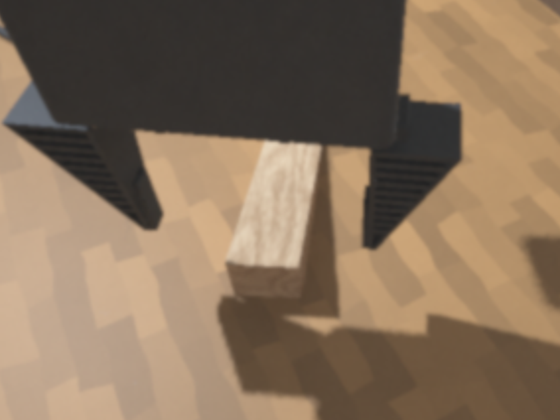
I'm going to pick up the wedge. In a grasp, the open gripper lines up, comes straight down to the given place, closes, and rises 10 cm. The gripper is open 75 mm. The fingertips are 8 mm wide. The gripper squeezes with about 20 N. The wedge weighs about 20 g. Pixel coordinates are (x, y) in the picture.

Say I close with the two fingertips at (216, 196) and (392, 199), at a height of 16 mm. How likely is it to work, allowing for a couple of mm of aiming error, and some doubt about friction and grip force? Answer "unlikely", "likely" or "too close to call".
too close to call
